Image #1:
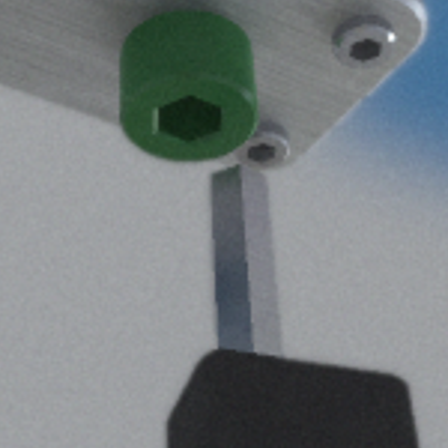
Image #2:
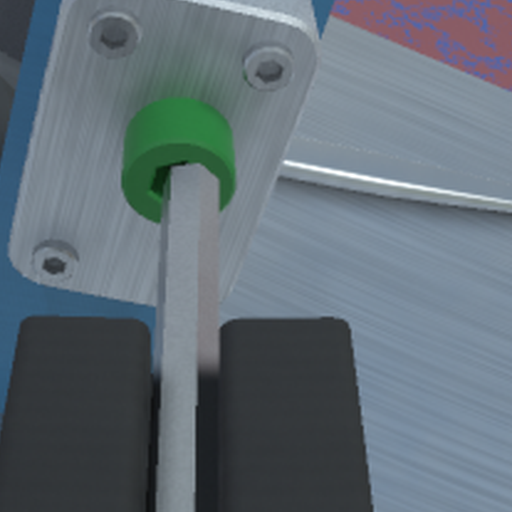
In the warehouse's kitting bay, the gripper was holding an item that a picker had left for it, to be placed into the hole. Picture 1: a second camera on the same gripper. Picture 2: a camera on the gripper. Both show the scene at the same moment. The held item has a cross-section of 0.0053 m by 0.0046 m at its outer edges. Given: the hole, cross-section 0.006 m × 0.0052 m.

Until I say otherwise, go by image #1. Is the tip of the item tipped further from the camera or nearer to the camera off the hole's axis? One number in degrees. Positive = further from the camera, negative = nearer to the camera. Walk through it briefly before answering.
If it were straight, the item would be seen about 53° from end-on
It's seen about 51° from end-on
Its back end leans 53 - 51 = 2° nearer to the camera, so its tip points further from the camera
Answer: +2

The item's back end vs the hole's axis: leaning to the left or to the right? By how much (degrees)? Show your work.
Tip at (236, 182)
10 mm back along its center line: (243, 287)
If it were straight, that would be at (245, 290)
The difference has a component of 1.6 px to the left
At about 13.39 px/mm, that's 1.6 / 13.39 = 0.1 mm
Its back end leans asin(0.1 / 10) = 1° that way, so its tip points to the right
Answer: Left, 1°

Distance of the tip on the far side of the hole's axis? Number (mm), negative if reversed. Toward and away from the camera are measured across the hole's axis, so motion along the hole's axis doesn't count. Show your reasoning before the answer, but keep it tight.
Image #1: tip at (236, 182), hole at (189, 122)
Image #2: tip at (190, 181), hole at (178, 186)
Let g be the gap along the axis, d the offset away from image #1's camera, and s the offset to the right in image #1
s ≈ 3.5 mm
In image #1 it looks 5.0 mm out along the axis: 0.77 g + 0.64 d - 0.01 s = 5.0
In image #2 it looks 1.1 mm across the axis (right is positive): 0.94 d - 0.34 s = 1.1
Solving: g = 4.5 mm, d = 2.4 mm
Answer: +2.4
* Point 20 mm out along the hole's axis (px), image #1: (200, 342)
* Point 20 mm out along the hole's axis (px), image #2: (179, 330)
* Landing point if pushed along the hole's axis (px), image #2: (190, 153)
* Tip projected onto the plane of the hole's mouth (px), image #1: (232, 138)
